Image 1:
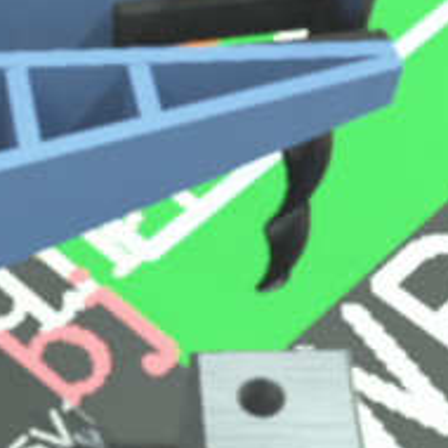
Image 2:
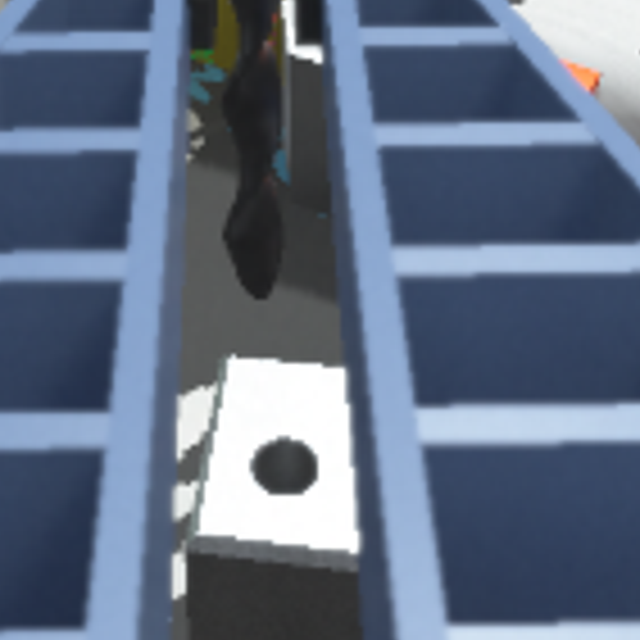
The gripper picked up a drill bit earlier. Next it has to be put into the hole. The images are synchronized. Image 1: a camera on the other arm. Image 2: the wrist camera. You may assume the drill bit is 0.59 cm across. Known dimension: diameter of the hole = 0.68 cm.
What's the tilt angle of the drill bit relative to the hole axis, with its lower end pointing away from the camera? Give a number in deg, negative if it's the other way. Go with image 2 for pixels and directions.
-1
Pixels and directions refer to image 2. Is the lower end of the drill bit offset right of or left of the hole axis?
left
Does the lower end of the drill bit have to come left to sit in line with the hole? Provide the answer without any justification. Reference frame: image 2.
no
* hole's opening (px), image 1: [260, 396]
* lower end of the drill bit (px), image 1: [273, 281]
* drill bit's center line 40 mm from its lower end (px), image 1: [328, 63]
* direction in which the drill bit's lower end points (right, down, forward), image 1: [0.00, 0.56, 0.83]
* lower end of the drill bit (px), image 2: [252, 279]
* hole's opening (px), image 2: [285, 466]
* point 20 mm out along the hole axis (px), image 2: [283, 313]
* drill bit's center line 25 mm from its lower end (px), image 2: [252, 61]
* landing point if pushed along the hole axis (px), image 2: [256, 471]
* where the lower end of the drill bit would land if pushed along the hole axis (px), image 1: [252, 380]
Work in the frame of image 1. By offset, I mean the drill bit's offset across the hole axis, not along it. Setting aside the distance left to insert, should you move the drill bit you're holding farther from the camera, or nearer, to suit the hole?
Nearer
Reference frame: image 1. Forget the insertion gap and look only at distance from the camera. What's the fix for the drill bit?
Move it toward the camera.
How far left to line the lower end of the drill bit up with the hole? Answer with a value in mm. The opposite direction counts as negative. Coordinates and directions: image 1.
-1.7
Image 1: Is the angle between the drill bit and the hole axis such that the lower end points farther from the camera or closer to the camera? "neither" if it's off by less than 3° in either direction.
neither
